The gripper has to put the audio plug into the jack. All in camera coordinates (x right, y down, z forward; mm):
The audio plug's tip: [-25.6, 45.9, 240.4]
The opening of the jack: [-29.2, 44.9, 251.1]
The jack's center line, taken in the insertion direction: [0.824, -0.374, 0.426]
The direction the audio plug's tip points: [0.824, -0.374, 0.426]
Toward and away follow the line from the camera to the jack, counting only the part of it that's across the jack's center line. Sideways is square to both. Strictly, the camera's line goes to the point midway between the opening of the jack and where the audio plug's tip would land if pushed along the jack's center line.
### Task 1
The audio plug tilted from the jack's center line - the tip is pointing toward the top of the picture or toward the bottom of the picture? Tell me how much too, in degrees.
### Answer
0 degrees
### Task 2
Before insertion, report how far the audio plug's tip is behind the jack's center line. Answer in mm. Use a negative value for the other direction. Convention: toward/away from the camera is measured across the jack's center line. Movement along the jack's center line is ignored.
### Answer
-10.5
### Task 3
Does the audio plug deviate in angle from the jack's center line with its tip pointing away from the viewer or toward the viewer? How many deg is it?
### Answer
0 degrees
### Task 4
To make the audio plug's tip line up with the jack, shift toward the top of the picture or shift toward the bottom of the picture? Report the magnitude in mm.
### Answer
up, 3.7 mm
